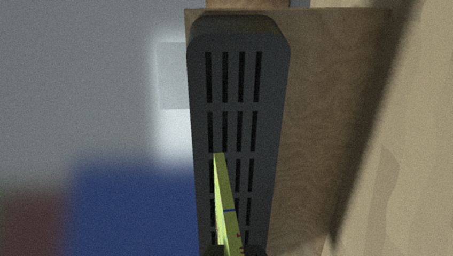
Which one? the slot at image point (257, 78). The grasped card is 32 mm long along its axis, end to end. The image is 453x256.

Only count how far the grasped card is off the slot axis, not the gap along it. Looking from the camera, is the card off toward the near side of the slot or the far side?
Near side
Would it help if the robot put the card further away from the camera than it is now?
Yes
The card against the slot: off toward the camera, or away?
toward the camera
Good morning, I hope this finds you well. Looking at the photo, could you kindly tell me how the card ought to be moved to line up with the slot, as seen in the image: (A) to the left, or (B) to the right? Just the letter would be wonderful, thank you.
B
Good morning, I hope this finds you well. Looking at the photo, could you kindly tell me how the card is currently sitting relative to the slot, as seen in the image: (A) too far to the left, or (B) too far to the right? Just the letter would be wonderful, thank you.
A
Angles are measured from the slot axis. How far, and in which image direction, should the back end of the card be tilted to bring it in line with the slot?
5° to the left
